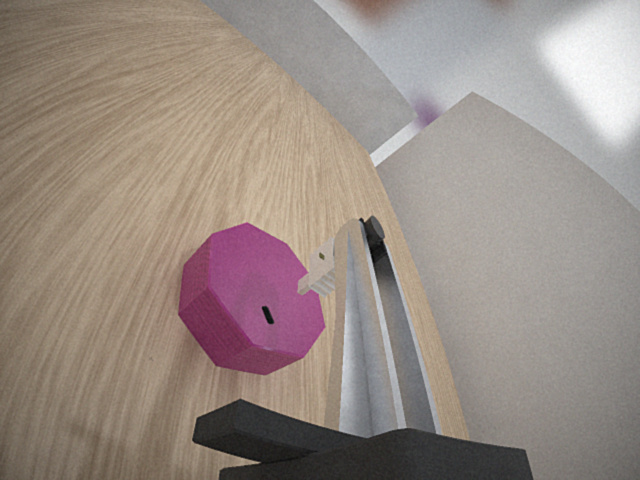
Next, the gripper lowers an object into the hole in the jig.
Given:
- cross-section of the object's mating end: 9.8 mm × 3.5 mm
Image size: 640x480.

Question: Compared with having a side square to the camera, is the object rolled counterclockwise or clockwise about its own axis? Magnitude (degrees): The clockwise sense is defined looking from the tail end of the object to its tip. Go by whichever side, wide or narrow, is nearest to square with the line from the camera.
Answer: counterclockwise, 32°
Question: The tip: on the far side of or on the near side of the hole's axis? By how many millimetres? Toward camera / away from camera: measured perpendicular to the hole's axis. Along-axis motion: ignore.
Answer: far side, 0.7 mm
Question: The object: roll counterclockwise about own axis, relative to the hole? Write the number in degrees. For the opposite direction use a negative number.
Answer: -38
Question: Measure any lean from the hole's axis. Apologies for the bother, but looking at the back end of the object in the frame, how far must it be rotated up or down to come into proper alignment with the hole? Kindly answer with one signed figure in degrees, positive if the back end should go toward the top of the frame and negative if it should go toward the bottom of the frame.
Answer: -3°
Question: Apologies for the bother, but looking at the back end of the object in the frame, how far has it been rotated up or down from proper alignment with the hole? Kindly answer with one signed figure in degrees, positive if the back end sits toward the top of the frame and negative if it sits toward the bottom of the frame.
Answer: +3°
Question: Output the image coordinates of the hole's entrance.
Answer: (267, 315)
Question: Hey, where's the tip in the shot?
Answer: (300, 287)
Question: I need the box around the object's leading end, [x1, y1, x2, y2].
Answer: [297, 280, 302, 295]
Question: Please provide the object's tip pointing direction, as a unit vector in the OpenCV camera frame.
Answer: [-0.69, 0.59, 0.43]
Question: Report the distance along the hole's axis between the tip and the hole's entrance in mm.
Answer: 29.6 mm
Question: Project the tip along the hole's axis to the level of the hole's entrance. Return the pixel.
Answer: (266, 311)
